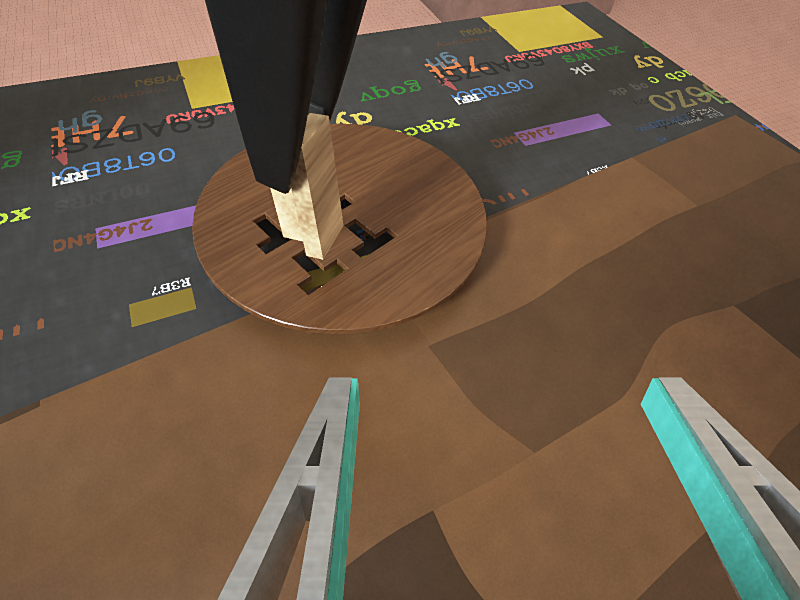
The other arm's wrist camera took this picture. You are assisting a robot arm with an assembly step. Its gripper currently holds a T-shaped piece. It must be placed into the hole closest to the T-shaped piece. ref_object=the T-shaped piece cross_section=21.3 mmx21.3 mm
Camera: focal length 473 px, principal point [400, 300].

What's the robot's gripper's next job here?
Swing the T-shaped piece's back end 3° to the right and 5° toward the viewer, pivoting on its lower end. Turn it 28° clockwise, as seen from its back end. Shift the T-shaped piece 0.6 mm to the left and 3.8 mm toward the viewer. Then guide it straight in.
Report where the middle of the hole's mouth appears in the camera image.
[312, 266]
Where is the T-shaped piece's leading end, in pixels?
[310, 237]
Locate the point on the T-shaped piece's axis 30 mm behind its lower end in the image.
[297, 177]
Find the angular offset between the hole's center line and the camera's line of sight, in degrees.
41°
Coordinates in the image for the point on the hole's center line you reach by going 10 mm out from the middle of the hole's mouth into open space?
[310, 251]
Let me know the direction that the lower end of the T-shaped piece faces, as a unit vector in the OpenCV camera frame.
[0.01, 0.64, 0.76]
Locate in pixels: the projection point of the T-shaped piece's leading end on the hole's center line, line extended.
[309, 244]
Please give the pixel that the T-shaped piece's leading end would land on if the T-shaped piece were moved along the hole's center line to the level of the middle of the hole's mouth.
[313, 259]
